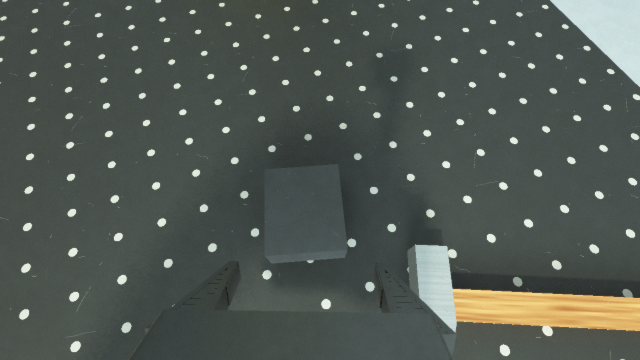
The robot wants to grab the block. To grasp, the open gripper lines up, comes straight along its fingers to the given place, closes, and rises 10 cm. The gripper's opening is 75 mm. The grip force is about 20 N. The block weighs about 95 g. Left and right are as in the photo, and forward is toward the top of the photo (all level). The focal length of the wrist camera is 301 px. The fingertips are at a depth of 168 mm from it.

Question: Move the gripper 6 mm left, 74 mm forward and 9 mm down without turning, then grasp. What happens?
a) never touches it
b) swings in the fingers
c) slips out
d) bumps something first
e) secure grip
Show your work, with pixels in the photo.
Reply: Open fingertips: (246, 160) and (355, 161)
Their height above the table: 46 mm
Way in: clear.
Between the pads: nothing. They close 16 mm to the side of it.
Answer: a

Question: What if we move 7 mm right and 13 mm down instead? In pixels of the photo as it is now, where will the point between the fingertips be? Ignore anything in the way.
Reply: (320, 273)

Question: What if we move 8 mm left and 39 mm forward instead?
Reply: (295, 205)

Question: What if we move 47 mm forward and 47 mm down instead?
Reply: (311, 215)

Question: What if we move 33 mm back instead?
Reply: (305, 337)

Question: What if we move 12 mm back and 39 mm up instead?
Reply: (301, 288)

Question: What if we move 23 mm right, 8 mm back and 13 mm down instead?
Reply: (346, 288)

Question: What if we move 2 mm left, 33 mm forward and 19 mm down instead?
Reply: (305, 223)
